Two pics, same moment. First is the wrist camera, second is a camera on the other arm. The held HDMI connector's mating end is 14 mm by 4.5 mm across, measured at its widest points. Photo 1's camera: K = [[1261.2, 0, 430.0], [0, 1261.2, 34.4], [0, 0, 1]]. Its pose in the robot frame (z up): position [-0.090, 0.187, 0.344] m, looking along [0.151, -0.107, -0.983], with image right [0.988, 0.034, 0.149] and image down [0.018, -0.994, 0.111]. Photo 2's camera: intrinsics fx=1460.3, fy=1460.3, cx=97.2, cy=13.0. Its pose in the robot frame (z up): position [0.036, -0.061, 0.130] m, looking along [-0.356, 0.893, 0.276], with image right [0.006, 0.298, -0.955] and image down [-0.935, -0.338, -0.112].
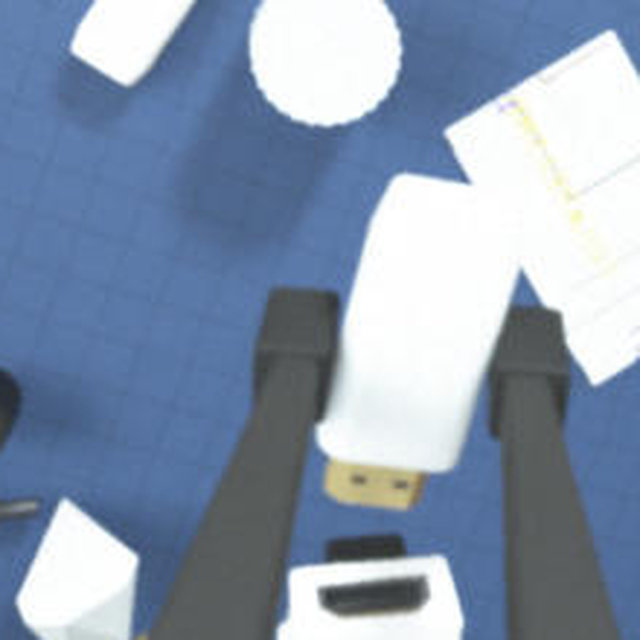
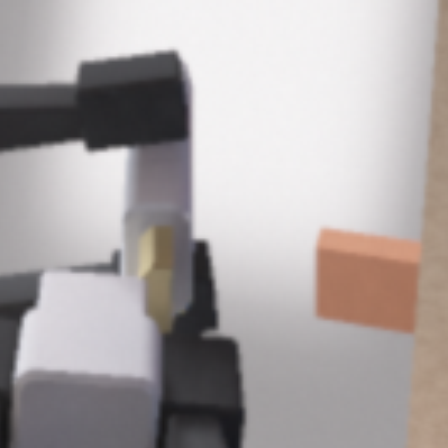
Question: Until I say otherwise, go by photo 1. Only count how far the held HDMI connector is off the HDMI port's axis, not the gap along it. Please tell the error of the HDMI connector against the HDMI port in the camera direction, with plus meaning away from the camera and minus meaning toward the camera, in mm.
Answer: +8.2 mm
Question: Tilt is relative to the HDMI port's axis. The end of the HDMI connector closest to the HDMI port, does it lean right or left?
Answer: It leans left.
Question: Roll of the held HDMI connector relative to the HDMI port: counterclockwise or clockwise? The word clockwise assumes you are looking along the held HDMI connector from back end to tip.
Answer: Clockwise
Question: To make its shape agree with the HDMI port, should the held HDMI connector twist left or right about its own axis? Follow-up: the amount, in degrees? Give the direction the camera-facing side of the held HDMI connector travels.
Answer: Right, 4°
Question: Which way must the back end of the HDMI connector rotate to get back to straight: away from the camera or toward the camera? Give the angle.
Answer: Toward the camera, 3°
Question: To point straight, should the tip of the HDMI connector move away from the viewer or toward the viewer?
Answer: away
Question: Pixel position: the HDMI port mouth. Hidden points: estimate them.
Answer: (374, 597)
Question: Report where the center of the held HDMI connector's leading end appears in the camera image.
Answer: (371, 495)
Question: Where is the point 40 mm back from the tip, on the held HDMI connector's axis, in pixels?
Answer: (442, 255)
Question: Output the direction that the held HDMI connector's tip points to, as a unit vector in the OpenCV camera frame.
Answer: [-0.25, 0.92, 0.31]
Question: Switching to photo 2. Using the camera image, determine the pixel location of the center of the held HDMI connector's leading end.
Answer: (155, 308)
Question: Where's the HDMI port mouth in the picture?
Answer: (89, 350)
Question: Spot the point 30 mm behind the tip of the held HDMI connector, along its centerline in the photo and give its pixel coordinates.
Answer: (160, 170)
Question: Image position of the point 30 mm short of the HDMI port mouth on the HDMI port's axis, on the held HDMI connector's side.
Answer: (98, 233)
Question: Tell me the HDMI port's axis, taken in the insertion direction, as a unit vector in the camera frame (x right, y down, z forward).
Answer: [-0.04, 0.35, -0.93]
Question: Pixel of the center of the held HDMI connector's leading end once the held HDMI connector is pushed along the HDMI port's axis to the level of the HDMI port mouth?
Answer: (155, 354)
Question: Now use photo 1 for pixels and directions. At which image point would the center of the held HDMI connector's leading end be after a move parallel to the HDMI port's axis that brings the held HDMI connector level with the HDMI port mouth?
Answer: (367, 553)
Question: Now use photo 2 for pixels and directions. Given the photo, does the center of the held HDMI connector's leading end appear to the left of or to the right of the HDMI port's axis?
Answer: Right
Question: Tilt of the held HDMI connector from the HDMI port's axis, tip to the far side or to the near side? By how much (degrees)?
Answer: Far side, 11°
